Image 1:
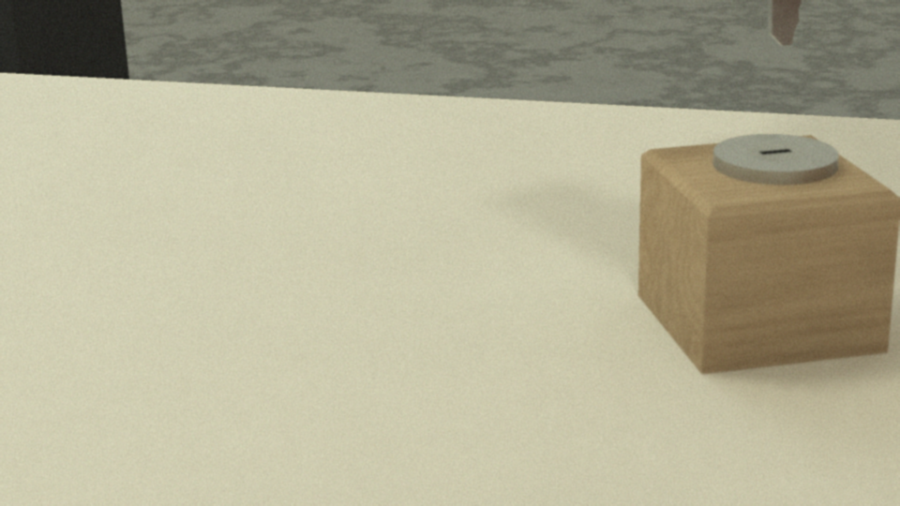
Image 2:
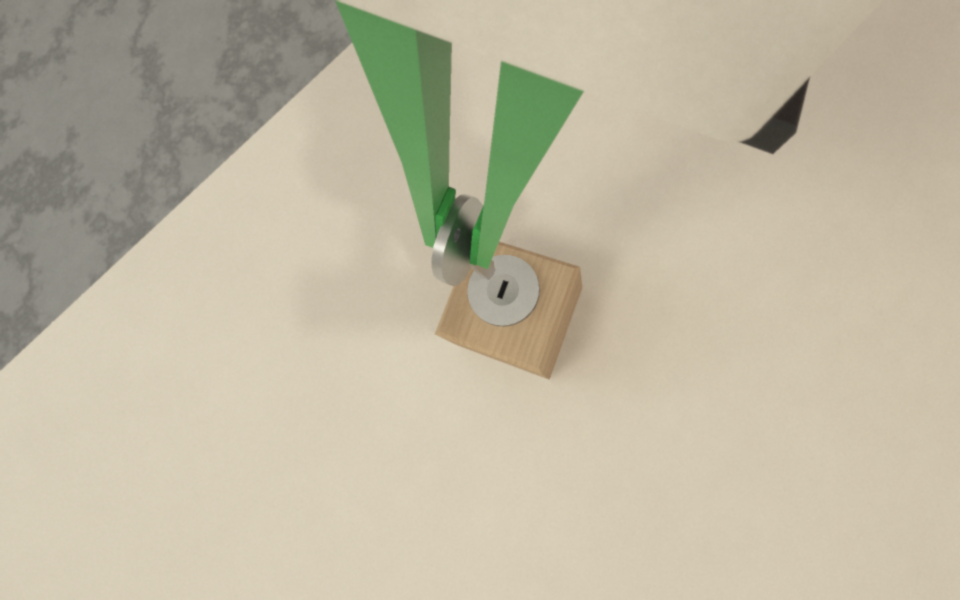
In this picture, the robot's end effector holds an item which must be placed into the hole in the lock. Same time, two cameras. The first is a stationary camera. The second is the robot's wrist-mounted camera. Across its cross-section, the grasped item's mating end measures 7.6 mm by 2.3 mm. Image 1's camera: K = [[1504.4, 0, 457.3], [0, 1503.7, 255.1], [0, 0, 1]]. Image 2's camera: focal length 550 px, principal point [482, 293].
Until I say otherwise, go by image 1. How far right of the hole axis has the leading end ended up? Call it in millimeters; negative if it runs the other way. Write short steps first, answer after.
Leading end at [785, 44], hole at [775, 151]
Gap along the axis ≈ 26.8 mm
Pushed straight in, it lands at [779, 151]
Its miss has a component of 3.7 px right
Scale that way ≈ 4.17 px/mm
Offset = 3.7 / 4.17 = 0.9 mm
Answer: 0.9

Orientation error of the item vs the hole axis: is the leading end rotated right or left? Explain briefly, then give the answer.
Leading end at [785, 44]
10 mm back along its center line: [785, 2]
If it were straight, that would be at [787, 2]
The difference has a component of 2.2 px left
At about 4.33 px/mm, that's 2.2 / 4.33 = 0.5 mm
Its upper end leans asin(0.5 / 10) = 3° that way, so its leading end points right
Answer: Right
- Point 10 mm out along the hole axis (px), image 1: [777, 112]
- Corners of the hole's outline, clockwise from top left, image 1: [758, 151], [788, 149], [793, 152], [762, 154]
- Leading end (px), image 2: [491, 271]
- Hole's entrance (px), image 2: [502, 289]
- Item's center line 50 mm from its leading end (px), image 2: [449, 231]
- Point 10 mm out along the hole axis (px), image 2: [498, 284]
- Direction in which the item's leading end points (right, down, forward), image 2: [0.25, 0.19, 0.95]
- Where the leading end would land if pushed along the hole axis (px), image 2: [503, 287]
